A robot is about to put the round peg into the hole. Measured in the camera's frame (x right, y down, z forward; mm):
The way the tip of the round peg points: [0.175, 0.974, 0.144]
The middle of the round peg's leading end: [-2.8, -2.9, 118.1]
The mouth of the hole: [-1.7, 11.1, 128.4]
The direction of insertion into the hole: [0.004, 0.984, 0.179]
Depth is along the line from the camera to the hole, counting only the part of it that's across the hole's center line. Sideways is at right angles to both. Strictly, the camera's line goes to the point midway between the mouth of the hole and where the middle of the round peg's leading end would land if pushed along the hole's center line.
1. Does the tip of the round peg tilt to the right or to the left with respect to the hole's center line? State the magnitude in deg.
10° right
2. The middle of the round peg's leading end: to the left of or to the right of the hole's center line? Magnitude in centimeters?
0.1 cm left
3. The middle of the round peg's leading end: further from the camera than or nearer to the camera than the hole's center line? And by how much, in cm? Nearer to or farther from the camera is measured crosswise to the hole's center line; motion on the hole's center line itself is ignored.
0.8 cm nearer
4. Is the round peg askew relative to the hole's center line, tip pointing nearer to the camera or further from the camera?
nearer
